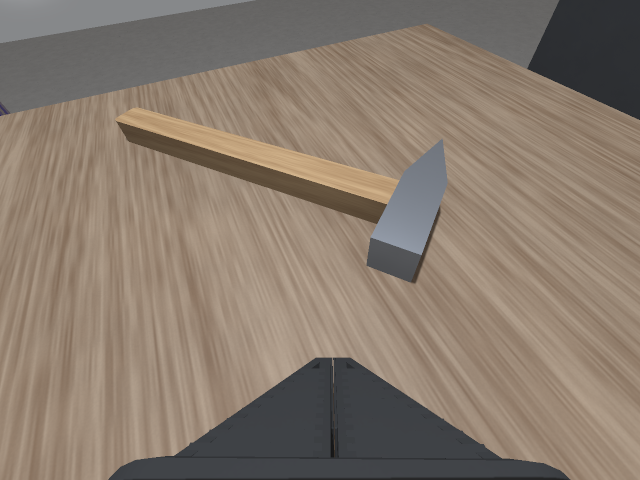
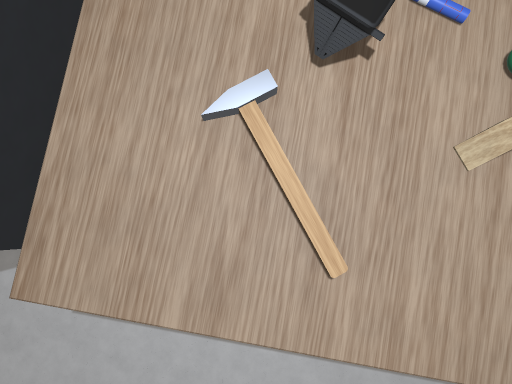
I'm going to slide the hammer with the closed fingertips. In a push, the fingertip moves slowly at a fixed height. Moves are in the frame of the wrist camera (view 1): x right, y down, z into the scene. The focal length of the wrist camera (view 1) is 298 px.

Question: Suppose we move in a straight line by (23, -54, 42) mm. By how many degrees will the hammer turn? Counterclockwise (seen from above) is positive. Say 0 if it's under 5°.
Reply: 0
